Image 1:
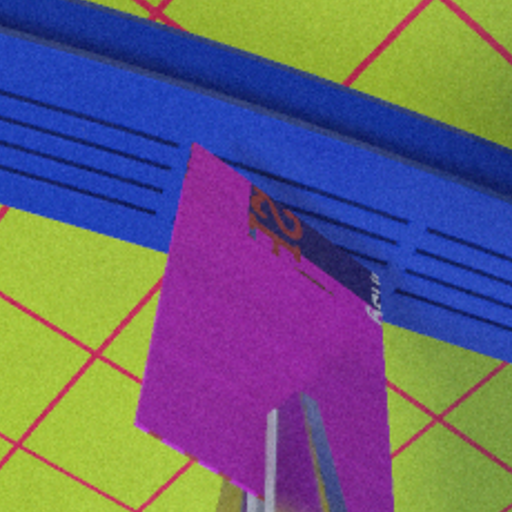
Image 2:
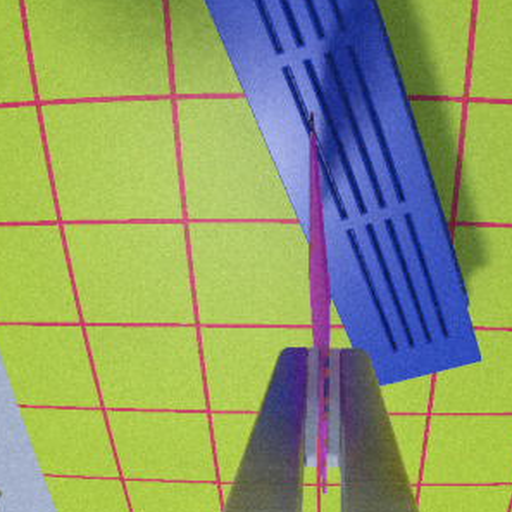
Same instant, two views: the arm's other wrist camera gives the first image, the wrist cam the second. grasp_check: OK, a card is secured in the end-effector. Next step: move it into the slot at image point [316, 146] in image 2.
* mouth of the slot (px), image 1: [306, 189]
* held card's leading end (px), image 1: [289, 212]
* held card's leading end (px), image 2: [310, 198]
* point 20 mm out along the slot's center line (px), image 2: [315, 176]
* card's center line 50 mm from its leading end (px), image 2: [318, 301]
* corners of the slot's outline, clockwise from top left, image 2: [285, 71], [289, 70], [345, 214], [341, 216]
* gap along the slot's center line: 21.1 mm
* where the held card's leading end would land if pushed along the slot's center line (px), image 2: [312, 165]
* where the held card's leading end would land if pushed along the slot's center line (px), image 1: [289, 170]

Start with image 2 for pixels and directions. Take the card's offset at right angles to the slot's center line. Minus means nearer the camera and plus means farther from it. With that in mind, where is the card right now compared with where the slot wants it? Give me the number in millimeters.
+6.6 mm

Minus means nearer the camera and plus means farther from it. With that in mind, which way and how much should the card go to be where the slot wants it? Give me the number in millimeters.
-6.6 mm

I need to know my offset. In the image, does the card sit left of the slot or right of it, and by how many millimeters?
Left of it, 1.0 mm

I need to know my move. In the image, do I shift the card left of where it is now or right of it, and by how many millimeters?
Right of it, 1.0 mm

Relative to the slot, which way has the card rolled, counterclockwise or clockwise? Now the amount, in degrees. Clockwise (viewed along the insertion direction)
clockwise, 20°

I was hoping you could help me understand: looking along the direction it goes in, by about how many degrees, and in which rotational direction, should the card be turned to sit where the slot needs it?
20° counterclockwise

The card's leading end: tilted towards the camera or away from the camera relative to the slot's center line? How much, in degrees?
away, 1°

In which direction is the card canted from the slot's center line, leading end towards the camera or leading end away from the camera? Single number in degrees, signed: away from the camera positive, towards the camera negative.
1

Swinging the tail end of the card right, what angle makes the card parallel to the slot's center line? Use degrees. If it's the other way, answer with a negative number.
-3

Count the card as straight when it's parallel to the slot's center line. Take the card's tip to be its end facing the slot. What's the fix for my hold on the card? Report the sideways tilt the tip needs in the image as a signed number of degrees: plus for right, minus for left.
3°
